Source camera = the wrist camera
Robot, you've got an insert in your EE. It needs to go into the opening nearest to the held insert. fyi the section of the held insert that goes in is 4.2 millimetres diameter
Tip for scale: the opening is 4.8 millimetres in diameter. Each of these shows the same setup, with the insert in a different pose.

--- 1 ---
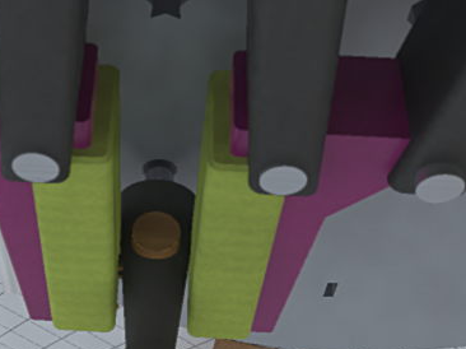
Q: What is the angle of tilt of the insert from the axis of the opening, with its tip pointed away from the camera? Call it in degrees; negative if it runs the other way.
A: 0
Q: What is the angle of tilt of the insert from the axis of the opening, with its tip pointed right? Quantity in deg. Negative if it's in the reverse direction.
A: 0
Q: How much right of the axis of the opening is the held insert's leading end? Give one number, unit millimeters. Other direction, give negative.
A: 0.0
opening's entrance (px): (159, 170)
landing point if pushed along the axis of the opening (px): (159, 170)
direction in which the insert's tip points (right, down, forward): [0.05, -0.82, 0.56]

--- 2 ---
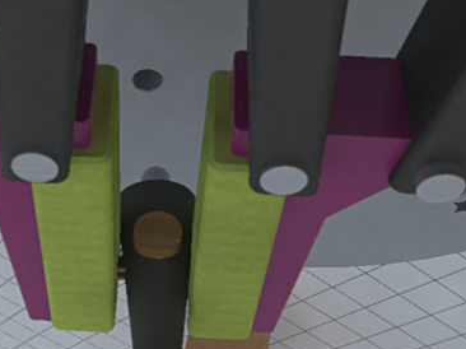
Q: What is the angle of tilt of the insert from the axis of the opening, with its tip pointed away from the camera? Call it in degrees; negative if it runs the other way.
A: 0
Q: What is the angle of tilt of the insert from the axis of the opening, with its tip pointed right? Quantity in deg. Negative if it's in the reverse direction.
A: -2
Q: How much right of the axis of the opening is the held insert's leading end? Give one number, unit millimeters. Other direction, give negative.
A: +1.7
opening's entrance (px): (147, 80)
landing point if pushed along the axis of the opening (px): (158, 69)
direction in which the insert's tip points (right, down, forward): [0.00, -0.82, 0.57]
